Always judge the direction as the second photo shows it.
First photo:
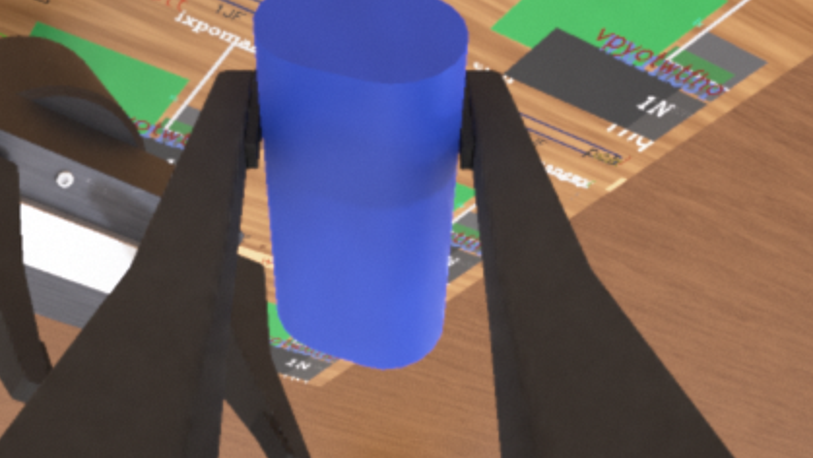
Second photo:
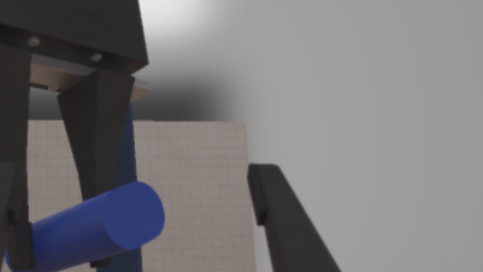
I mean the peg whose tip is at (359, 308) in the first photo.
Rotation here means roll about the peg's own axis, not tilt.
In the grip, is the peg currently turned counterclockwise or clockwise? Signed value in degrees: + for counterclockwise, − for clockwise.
20.0
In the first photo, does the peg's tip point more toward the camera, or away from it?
Away
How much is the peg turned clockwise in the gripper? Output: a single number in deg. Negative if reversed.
-20.0
